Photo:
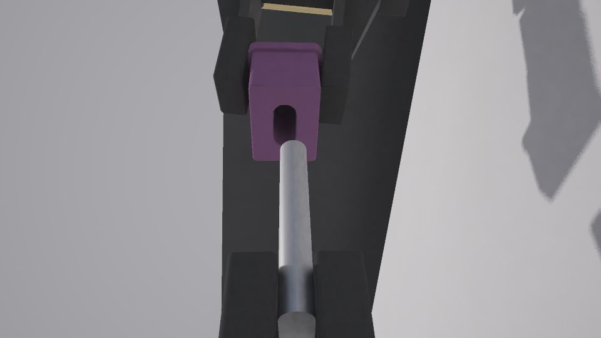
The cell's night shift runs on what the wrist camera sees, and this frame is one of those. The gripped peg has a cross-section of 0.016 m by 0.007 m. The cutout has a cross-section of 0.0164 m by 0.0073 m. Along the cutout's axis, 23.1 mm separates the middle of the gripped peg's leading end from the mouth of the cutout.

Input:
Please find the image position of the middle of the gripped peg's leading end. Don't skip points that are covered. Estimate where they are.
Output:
[293, 163]

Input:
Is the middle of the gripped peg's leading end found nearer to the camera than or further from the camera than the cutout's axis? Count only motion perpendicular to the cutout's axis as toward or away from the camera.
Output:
Nearer

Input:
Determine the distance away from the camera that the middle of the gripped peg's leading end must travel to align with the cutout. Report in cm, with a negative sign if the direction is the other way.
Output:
+0.54

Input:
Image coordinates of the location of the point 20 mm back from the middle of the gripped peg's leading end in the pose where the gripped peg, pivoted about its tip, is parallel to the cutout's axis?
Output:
[294, 219]

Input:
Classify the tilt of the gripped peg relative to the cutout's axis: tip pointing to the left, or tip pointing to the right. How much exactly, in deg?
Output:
0°

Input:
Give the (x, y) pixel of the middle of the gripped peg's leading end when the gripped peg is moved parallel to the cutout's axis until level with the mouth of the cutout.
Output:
[292, 112]

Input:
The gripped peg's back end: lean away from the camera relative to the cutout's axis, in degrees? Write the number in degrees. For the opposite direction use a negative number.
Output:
-1

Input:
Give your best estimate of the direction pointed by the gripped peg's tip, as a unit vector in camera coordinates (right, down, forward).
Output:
[-0.03, -0.67, 0.74]

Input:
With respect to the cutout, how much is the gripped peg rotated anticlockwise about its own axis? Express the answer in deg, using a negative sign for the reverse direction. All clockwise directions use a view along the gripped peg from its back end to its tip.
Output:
+2

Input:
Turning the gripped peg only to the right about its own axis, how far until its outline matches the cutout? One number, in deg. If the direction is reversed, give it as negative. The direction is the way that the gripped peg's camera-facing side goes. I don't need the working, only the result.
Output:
+2

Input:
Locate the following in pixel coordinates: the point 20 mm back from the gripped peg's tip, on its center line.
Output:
[294, 218]

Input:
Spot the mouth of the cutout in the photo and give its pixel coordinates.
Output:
[284, 126]
